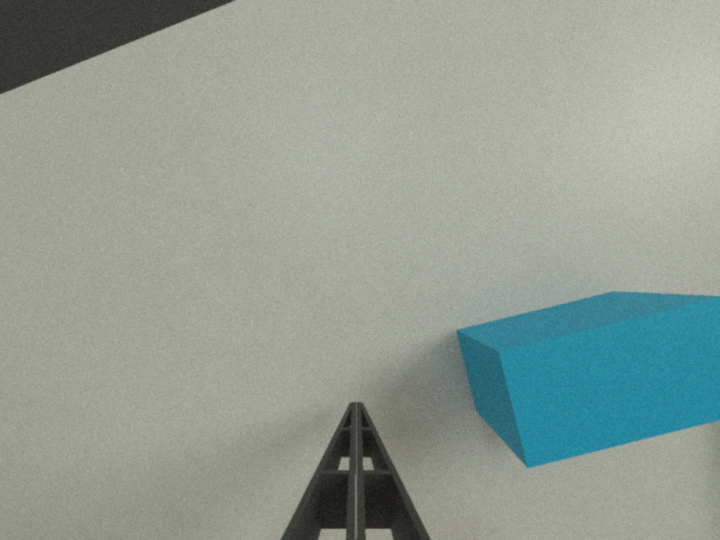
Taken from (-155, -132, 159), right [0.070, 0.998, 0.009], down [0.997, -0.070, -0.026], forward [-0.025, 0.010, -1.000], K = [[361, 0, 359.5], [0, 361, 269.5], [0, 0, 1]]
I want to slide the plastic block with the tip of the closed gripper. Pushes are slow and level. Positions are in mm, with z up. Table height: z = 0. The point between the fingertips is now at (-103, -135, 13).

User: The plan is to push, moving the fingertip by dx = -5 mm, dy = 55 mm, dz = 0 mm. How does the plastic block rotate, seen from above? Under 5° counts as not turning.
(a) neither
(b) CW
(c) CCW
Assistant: a

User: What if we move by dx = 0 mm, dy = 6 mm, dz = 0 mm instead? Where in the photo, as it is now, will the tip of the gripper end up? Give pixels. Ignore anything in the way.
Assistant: (371, 407)
